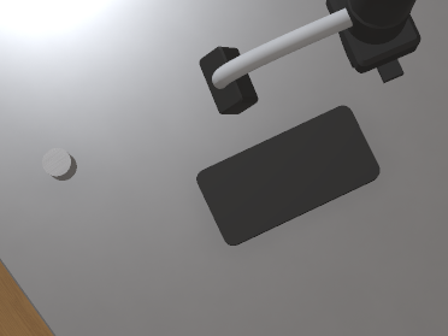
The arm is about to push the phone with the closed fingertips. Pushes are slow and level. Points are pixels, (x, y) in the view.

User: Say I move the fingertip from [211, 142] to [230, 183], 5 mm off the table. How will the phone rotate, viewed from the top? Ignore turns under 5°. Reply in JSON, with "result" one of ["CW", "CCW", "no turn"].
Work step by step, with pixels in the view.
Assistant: In the view, it goes mostly down.
The center of mass is at [288, 175].
The push's line passes left of the center of mass.
Pushing down, left of the center of mass, turns it counterclockwise.
Answer: {"result": "CCW"}
